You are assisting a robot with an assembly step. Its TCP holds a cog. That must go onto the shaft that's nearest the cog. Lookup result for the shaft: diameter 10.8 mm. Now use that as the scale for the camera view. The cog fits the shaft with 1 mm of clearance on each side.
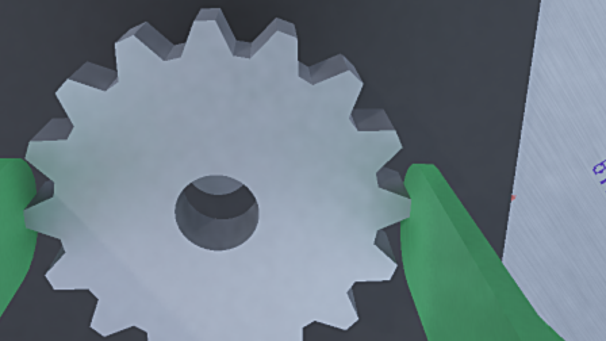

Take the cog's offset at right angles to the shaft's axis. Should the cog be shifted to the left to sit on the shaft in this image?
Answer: Yes

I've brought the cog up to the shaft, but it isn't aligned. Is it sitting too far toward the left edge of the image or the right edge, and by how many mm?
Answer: The right edge, 1 mm

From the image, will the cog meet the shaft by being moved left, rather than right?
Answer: Yes

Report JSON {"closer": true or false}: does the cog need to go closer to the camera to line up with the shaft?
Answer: {"closer": true}

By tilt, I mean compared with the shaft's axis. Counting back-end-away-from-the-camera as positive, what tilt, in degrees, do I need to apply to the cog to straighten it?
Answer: 5 degrees

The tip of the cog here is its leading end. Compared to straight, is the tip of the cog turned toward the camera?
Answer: No

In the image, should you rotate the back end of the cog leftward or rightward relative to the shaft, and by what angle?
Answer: Rightward, 2°

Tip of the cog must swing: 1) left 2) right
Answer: 1

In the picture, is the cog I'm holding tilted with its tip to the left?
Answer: No
